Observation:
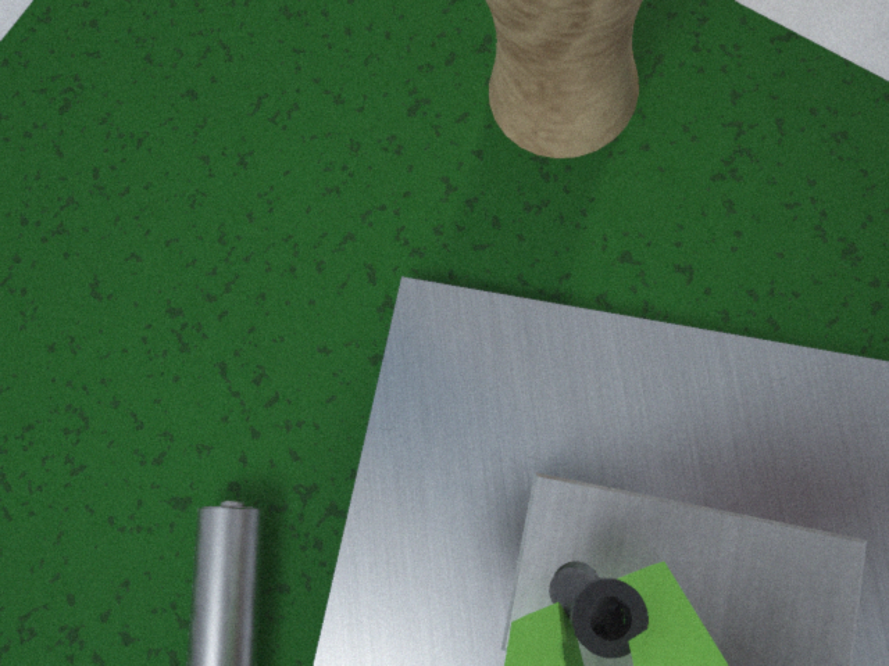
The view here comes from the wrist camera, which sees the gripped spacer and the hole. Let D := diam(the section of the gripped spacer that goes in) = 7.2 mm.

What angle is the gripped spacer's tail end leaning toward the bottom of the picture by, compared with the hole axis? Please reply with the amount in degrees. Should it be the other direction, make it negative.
2.5

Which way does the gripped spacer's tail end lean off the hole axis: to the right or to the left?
Right

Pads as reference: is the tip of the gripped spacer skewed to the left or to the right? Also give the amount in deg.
Left, 16.2°

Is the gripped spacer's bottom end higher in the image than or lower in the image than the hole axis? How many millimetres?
Higher, 0.4 mm
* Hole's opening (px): (576, 586)
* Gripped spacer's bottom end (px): (571, 590)
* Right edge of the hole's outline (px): (601, 586)
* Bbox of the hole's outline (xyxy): [551, 561, 601, 611]
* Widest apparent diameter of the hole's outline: 51 px
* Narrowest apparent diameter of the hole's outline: 49 px
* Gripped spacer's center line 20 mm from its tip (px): (594, 606)
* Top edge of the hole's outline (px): (575, 561)
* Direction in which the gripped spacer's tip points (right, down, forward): [-0.03, 0.17, 0.99]
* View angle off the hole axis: 3.7°

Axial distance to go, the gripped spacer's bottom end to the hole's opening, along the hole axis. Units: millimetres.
Can't tell exactly when looking along the axis: about 13 to 31 mm. A side view would help.
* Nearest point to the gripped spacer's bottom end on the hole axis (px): (578, 593)
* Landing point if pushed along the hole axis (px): (569, 584)
